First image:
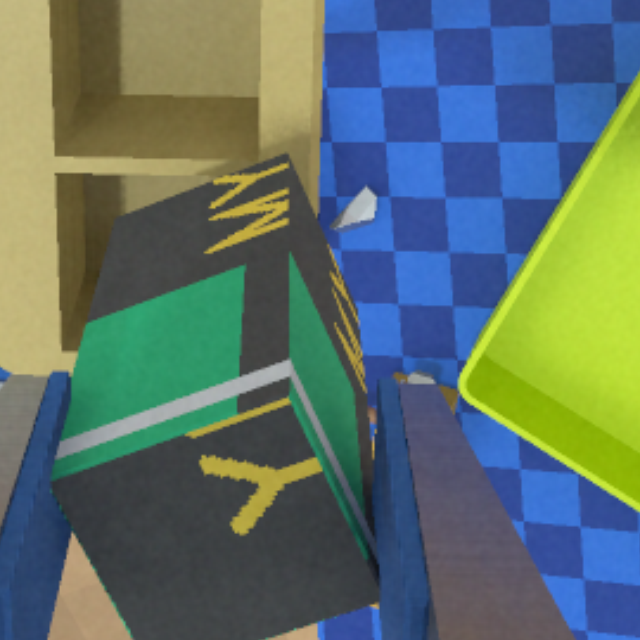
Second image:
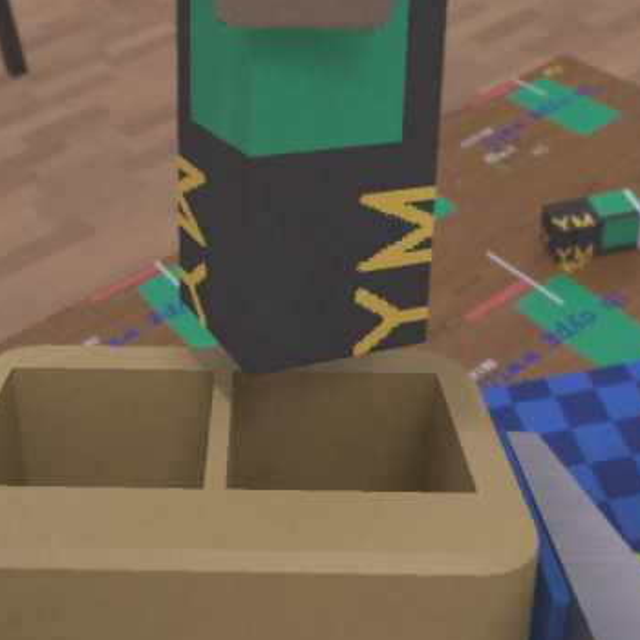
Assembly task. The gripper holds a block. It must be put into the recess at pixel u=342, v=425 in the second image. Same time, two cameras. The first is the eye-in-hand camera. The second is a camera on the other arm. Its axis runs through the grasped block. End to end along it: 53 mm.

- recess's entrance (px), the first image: (157, 266)
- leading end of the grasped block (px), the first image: (237, 262)
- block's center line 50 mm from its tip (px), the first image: (219, 523)
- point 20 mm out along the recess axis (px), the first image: (142, 345)
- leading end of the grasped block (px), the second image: (296, 320)
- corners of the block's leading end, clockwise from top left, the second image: (179, 300), (336, 275), (425, 343), (247, 378)
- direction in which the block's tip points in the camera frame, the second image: [-0.01, 0.96, 0.27]
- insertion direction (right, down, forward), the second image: [-0.01, 0.96, 0.27]
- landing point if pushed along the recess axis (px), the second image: (295, 380)
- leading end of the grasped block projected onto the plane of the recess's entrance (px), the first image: (239, 232)
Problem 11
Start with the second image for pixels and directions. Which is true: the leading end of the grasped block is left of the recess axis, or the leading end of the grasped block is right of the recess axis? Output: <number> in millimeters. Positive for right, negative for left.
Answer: -6
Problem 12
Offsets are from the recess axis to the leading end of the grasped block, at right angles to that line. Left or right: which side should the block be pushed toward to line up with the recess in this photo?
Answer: right
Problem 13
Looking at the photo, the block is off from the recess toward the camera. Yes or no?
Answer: No
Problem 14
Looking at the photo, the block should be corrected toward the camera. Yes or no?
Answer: Yes
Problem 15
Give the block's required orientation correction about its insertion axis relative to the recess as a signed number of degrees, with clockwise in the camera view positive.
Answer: 24°
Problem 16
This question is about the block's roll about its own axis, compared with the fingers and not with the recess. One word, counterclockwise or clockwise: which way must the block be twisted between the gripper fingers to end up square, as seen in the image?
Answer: clockwise
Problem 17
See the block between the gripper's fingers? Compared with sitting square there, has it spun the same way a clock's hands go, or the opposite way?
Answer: It has spun the opposite way to a clock's hands, by 24°.
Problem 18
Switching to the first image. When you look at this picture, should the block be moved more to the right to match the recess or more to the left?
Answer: left
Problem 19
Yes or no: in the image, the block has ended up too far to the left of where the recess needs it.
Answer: No
